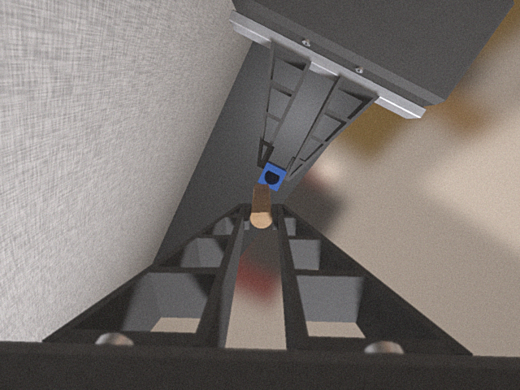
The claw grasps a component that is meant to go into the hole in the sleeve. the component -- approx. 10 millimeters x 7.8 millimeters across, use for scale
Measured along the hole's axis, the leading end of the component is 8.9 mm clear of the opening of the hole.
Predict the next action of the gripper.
Tilt the component's tail end 3.5 degrees left and 7.8 degrees toward the top of the picture, pivoting on its tip. Turn it 27.0 degrees clockwise, as seen from its tail end. Move the component 6.4 mm right and 6.1 mm toward the top of the picture. Then slide it straight in.
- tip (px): (261, 188)
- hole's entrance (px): (272, 177)
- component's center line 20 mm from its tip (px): (261, 199)
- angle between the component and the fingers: 2.2 degrees
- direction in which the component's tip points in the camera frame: [0.01, -0.34, 0.94]
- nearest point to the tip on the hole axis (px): (271, 178)
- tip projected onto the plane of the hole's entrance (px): (262, 185)
